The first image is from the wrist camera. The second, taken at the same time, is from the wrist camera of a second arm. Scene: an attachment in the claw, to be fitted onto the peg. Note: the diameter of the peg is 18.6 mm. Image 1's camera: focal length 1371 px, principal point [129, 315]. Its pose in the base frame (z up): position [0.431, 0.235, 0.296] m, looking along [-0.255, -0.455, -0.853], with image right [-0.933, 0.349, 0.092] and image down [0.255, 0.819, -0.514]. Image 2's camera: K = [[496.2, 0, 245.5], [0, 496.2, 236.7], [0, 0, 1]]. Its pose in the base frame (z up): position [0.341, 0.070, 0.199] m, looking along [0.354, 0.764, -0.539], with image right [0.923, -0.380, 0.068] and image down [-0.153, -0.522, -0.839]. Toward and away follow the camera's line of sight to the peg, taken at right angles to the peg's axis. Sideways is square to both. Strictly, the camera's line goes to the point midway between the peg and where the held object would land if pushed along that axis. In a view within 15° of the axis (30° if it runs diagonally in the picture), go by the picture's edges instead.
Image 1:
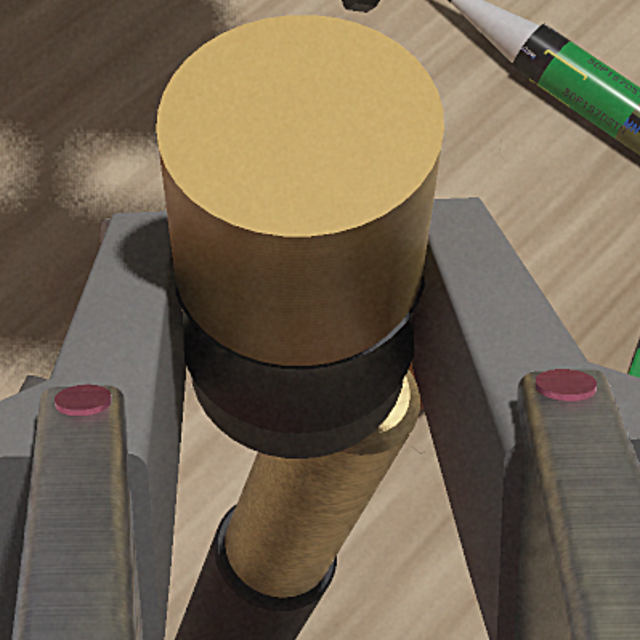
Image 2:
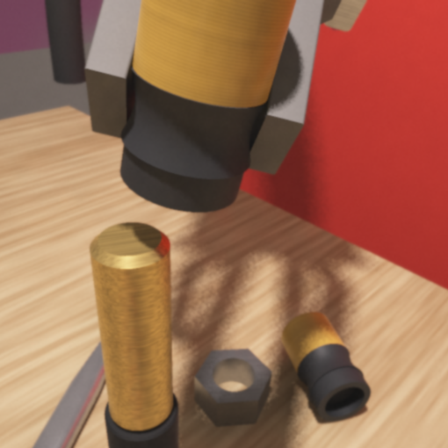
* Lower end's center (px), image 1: [296, 363]
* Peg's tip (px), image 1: [357, 387]
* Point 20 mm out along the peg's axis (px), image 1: [394, 311]
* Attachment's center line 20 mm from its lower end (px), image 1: [297, 276]
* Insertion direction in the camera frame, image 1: [-0.09, 0.51, 0.85]
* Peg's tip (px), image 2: [130, 238]
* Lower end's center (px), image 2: [180, 180]
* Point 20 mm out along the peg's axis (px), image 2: [124, 158]
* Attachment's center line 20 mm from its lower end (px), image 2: [198, 96]
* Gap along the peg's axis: 13 mm
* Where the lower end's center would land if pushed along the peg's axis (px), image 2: [180, 230]
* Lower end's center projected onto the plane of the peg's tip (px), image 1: [277, 411]
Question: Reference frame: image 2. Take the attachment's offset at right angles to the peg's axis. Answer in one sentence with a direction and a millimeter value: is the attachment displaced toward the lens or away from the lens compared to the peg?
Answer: It is displaced 3 mm away from the lens.
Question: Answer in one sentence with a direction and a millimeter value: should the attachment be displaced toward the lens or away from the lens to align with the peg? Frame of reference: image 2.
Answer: It should be displaced 3 mm toward the lens.
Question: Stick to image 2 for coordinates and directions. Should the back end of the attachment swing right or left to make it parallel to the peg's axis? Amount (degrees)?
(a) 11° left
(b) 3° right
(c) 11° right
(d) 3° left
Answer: a
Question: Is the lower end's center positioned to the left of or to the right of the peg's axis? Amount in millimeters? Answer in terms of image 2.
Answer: Right, 12 mm
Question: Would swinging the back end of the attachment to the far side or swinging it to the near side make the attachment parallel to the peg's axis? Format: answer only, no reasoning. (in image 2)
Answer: Far side
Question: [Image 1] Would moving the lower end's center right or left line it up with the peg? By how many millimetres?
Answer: Right, 8 mm
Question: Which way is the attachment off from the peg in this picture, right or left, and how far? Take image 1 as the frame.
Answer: Left, 8 mm
